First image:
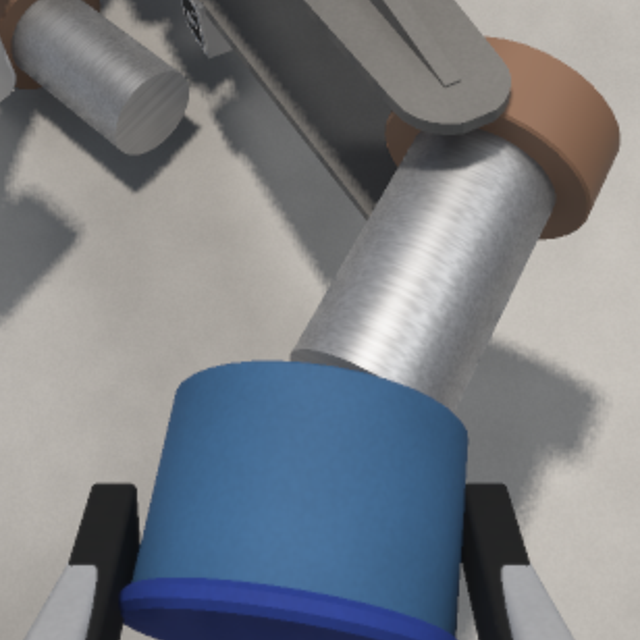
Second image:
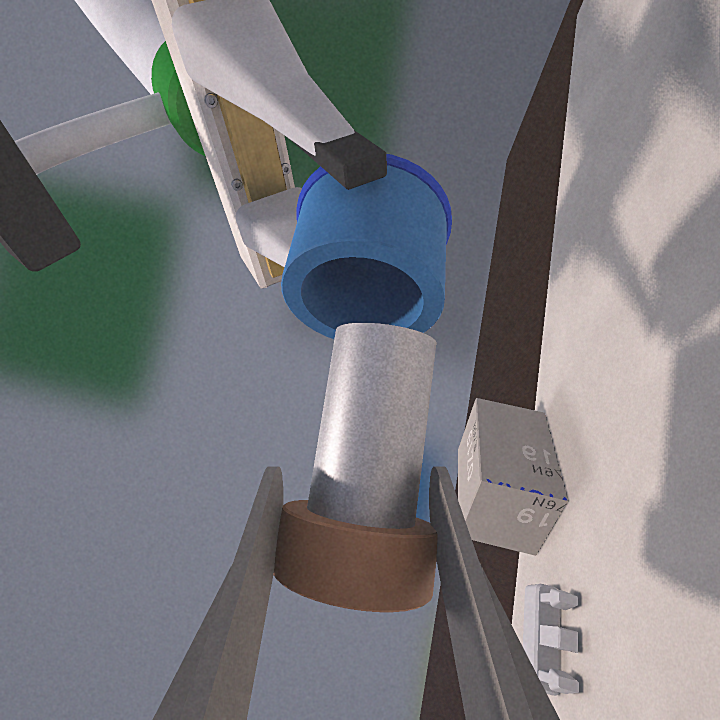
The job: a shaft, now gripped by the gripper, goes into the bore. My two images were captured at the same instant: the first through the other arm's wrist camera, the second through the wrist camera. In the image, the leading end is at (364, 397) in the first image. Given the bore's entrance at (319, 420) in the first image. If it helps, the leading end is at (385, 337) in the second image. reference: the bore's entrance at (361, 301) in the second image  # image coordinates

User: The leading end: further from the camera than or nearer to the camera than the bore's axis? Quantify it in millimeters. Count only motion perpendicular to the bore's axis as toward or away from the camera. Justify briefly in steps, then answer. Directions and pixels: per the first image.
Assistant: The first image: leading end at (364, 397), bore at (319, 420)
The second image: leading end at (385, 337), bore at (361, 301)
Let g be the gap along the axis, d the offset away from the first image's camera, and s the offset to the right in the first image
s ≈ 6.2 mm
In the first image it looks 4.6 mm out along the axis: 0.94 g - 0.33 d + 0.01 s = 4.6
In the second image it looks 7.8 mm across the axis (right is positive): 0.98 d + 0.2 s = 7.8
Solving: g = 7.2 mm, d = 6.7 mm
So: 6.7 mm further
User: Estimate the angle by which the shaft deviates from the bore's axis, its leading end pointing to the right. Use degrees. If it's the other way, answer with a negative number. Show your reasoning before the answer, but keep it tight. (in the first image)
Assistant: Leading end at (364, 397)
50 mm back along its center line: (493, 154)
If it were straight, that would be at (395, 139)
The difference has a component of 96.5 px to the right
At about 5.6 px/mm, that's 96.5 / 5.6 = 17.2 mm
Its rear end leans asin(17.2 / 50) = 20° that way, so its leading end points to the left
So: -20
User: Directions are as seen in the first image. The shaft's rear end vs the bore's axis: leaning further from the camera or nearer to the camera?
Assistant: Nearer
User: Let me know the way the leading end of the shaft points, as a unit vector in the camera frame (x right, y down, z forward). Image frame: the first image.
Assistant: [-0.48, 0.78, -0.41]
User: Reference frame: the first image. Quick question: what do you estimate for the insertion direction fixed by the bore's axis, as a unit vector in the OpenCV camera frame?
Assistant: [-0.15, 0.84, -0.53]
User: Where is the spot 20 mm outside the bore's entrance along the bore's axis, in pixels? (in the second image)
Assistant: (351, 366)
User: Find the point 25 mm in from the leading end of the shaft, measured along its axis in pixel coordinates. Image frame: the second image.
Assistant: (372, 432)
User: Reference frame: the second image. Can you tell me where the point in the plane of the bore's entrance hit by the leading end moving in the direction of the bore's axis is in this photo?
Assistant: (388, 316)
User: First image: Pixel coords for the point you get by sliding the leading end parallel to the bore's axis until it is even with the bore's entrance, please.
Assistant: (358, 441)
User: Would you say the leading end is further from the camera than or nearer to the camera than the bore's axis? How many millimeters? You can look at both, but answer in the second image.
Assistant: 5.0 mm further
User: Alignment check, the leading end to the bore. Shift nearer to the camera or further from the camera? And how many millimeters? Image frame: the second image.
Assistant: 5.0 mm nearer
